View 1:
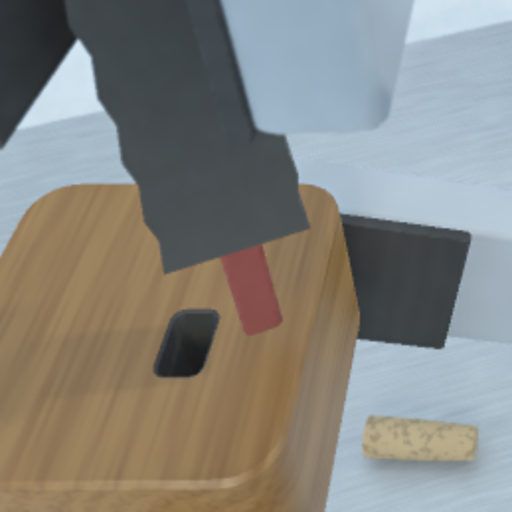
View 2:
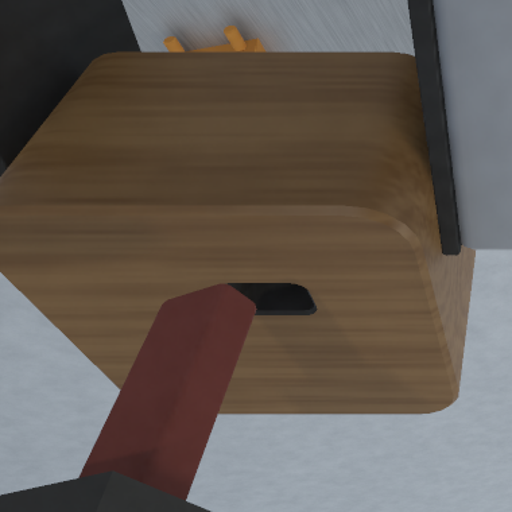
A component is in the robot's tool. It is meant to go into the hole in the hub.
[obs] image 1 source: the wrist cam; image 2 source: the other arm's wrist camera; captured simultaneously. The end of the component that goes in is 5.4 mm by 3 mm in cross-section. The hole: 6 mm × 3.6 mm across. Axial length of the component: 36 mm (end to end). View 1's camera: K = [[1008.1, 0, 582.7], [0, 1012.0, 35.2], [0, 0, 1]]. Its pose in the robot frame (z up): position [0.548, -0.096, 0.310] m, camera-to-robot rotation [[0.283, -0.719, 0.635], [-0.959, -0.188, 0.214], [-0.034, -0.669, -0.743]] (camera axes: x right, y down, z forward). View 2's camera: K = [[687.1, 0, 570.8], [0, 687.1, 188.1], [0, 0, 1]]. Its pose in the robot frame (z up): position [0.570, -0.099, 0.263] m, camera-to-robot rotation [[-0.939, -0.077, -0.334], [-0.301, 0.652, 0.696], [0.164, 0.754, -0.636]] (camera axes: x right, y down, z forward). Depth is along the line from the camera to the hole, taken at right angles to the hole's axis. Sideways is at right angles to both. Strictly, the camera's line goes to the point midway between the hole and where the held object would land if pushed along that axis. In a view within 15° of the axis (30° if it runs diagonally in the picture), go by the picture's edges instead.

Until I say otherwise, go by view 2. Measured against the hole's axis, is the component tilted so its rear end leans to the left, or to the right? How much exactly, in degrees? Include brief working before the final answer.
Tip at [210, 304]
10 mm back along its center line: [141, 467]
If it were straight, that would be at [141, 467]
The difference has a component of 0.0 px to the right
At about 21.51 px/mm, that's 0.0 / 21.51 = 0.0 mm
Its rear end leans asin(0.0 / 10) = 0° that way
=> 0°

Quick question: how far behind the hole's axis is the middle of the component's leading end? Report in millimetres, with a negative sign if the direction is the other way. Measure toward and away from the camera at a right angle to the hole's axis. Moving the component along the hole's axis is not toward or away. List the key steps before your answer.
View 2: tip at [210, 304], hole at [268, 299]
View 1: tip at [258, 306], hole at [187, 342]
Let g be the gap along the axis, d the offset away from view 2's camera, and s the offset to the right in view 2
s ≈ -3.3 mm
In view 2 it looks 1.1 mm out along the axis: 0.86 g + 0.51 d + 0.02 s = 1.1
In view 1 it looks 5.7 mm across the axis (right is positive): -0.48 d - 0.88 s = 5.7
Solving: g = 4.8 mm, d = -5.8 mm
=> -5.8

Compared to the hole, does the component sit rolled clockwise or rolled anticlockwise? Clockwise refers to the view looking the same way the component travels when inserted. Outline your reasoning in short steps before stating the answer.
Across its tip, its midline runs from [192, 291] to [228, 316]
Matched to the hole, that would run from [201, 290] to [219, 317]
So it's rolled about 24° anticlockwise
=> Anticlockwise
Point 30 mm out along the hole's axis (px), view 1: [79, 61]
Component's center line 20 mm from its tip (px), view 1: [203, 121]
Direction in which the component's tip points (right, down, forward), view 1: [-0.02, 0.78, 0.62]
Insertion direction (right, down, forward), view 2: [0.00, -0.73, 0.68]
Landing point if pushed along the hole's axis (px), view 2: [236, 242]
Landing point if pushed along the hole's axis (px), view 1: [269, 342]

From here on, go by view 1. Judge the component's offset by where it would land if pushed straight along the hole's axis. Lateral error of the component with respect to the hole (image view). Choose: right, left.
Right
